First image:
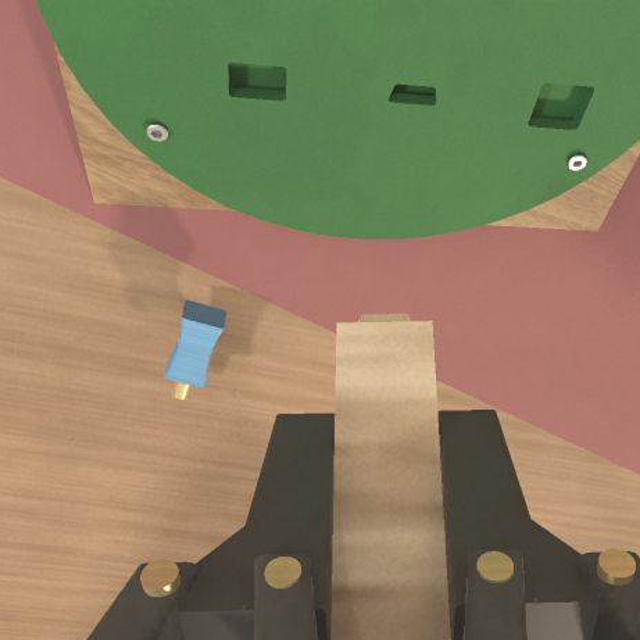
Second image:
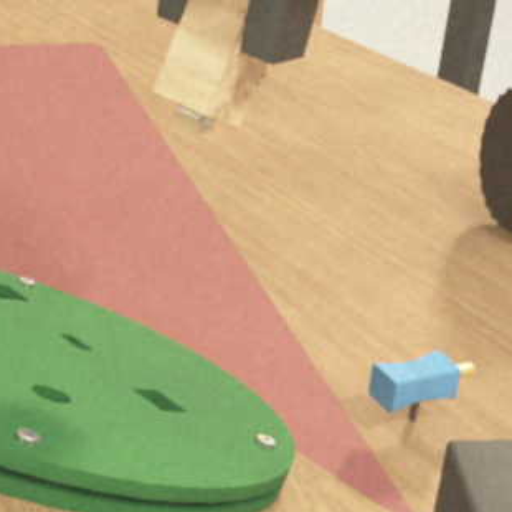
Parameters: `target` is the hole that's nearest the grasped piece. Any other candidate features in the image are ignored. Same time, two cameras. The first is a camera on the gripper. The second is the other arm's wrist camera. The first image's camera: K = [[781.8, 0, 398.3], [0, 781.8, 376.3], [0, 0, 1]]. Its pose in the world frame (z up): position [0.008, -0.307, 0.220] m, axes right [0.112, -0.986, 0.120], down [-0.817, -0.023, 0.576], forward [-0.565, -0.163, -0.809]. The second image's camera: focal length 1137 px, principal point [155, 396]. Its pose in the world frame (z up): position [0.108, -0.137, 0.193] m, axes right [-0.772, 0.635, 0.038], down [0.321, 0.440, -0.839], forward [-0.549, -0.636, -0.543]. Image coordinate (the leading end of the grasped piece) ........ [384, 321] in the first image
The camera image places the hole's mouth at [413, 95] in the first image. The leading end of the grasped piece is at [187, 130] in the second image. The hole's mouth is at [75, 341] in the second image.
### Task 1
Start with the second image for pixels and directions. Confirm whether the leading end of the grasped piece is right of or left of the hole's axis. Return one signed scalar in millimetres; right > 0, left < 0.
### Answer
8
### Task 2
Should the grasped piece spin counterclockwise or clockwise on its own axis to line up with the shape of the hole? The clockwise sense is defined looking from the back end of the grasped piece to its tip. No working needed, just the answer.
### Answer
Clockwise
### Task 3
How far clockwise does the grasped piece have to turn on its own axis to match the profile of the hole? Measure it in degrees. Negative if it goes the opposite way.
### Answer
8
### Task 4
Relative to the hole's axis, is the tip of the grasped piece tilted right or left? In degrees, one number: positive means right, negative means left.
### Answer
-2
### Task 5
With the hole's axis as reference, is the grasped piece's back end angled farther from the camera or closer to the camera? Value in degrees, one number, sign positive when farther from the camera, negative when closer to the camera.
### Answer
-1
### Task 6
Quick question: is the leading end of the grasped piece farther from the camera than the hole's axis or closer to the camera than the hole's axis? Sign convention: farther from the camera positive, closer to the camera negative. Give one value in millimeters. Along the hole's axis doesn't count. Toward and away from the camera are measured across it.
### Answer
-5
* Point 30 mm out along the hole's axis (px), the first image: [425, 197]
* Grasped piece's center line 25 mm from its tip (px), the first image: [387, 448]
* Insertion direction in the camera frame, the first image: [-0.07, -0.85, 0.51]
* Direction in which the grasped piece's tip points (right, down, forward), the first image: [-0.03, -0.86, 0.50]
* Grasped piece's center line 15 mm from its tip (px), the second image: [213, 68]
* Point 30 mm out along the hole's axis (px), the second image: [115, 229]
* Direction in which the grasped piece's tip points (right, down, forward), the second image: [-0.38, 0.88, 0.29]
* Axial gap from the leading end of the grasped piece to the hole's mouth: 58 mm
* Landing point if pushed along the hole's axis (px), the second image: [104, 357]
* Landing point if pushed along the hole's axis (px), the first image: [369, 100]
